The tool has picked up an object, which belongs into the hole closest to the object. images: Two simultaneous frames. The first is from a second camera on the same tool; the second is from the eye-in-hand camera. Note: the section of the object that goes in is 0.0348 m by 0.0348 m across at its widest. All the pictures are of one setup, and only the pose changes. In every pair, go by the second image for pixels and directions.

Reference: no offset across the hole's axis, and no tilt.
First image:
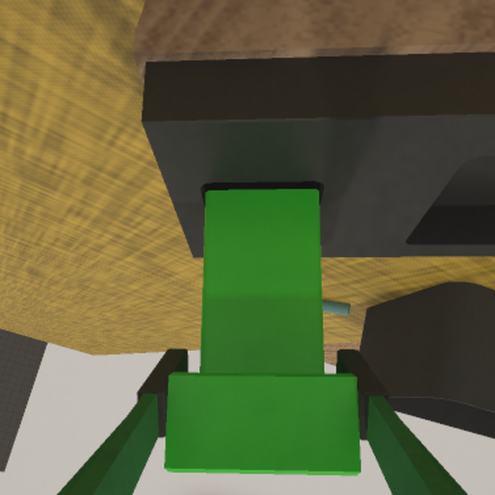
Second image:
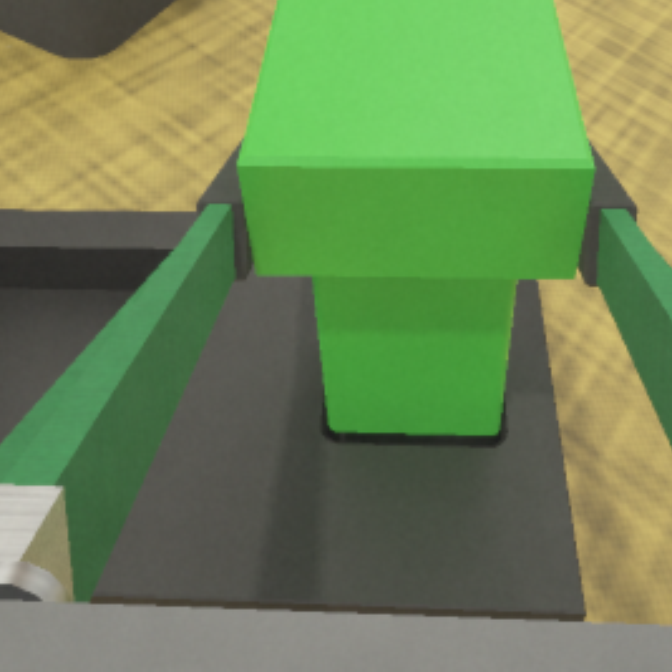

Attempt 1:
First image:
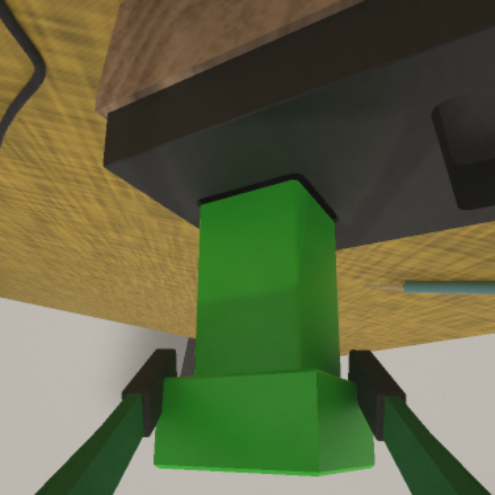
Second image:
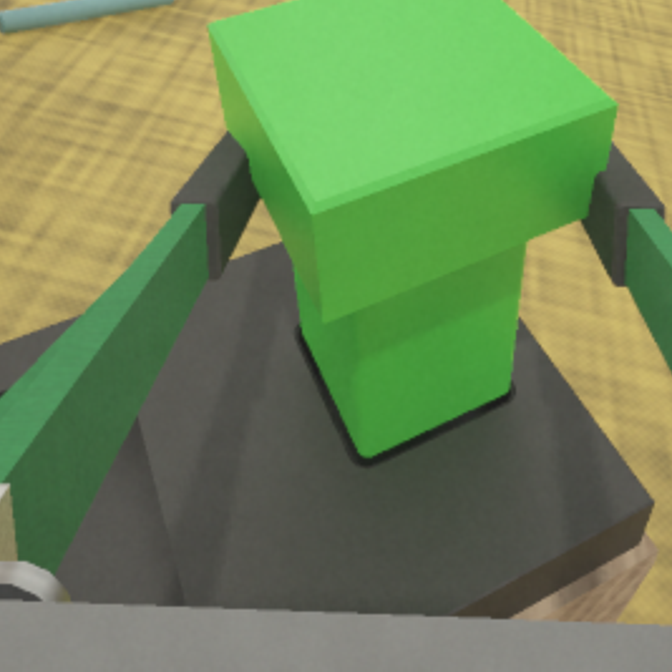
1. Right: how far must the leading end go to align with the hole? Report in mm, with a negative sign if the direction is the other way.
-0.3
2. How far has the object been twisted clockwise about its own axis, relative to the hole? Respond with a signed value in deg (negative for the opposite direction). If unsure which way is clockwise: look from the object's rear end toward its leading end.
0
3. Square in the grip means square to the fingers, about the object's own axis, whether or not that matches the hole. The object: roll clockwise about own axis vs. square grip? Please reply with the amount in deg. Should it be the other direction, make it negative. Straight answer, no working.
-27
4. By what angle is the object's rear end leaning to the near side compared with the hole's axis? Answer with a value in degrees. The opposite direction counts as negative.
0
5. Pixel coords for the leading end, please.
(401, 356)
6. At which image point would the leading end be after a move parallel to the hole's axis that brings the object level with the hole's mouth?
(402, 359)

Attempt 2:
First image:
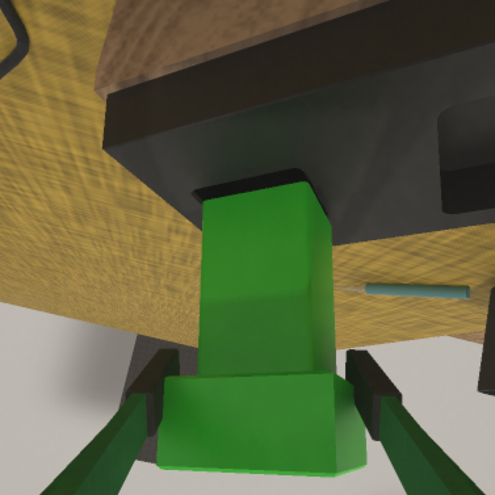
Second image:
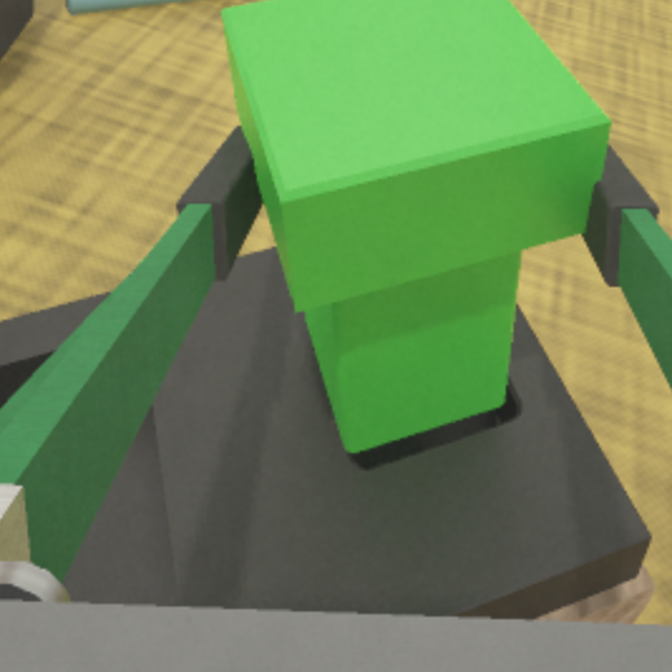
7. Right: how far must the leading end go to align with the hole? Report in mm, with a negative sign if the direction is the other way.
2.2
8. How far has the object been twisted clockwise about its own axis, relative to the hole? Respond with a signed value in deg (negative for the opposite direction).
1
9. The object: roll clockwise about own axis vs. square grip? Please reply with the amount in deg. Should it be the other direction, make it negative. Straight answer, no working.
-20
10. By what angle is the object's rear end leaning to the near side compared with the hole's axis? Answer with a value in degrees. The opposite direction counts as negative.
0
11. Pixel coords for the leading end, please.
(400, 357)
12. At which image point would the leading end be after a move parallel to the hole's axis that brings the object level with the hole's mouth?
(401, 366)

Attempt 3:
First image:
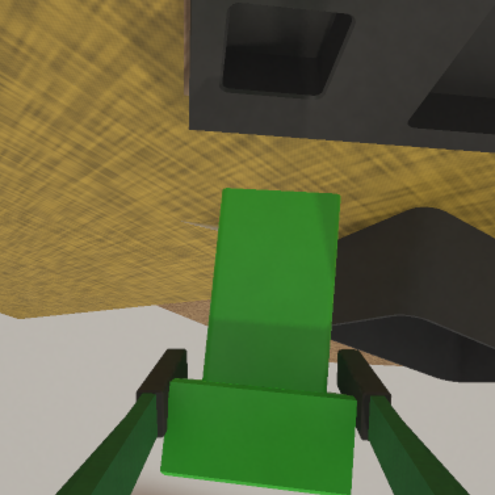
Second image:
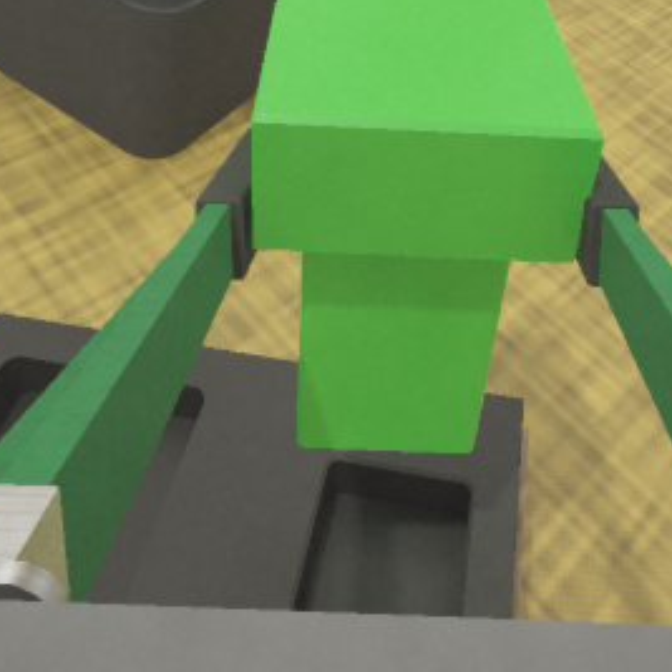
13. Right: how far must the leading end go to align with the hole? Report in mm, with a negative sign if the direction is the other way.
-0.4
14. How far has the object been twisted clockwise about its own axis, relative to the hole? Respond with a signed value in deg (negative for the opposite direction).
-12
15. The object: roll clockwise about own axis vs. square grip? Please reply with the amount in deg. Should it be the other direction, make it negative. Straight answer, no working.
-3
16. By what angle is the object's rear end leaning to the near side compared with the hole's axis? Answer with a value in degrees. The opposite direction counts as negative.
-4
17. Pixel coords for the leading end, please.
(384, 376)
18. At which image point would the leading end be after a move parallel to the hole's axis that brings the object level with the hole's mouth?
(387, 494)
